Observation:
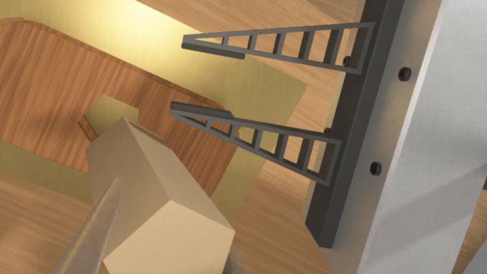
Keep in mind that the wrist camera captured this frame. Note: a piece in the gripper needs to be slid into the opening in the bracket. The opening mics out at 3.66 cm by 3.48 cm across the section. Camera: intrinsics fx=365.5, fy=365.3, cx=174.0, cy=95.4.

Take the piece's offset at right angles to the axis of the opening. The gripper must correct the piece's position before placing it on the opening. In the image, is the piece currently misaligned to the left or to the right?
To the right
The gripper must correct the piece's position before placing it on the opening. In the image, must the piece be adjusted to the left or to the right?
To the left
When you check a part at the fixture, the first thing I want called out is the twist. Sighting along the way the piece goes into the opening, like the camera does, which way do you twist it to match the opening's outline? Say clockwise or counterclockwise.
counterclockwise
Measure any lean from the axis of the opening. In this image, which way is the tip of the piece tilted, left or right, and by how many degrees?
Left, 12 degrees
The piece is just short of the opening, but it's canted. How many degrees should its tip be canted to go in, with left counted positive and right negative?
-12°
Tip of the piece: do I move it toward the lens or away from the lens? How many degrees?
Toward the lens, 3°
